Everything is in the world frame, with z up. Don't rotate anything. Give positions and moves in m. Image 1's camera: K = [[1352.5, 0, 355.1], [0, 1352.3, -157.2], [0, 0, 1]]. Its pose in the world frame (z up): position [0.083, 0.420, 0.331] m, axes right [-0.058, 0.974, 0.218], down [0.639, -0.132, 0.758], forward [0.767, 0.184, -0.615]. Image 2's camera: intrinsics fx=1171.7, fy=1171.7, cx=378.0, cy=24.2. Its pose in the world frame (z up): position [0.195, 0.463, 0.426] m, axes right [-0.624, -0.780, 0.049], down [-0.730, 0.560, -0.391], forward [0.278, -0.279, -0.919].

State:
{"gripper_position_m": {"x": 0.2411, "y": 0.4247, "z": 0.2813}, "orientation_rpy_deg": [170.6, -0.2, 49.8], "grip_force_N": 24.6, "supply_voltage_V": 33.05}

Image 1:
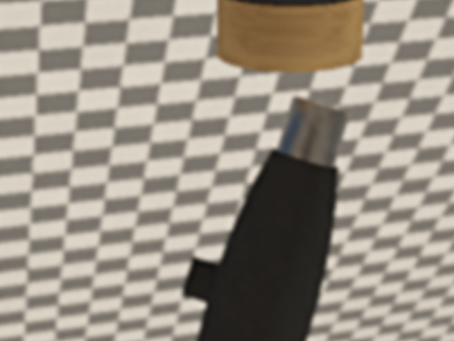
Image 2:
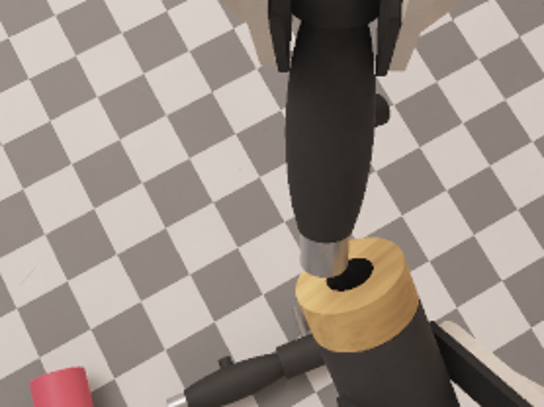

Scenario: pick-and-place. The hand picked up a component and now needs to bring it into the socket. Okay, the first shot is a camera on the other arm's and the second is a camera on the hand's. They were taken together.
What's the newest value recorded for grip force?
24.6 N
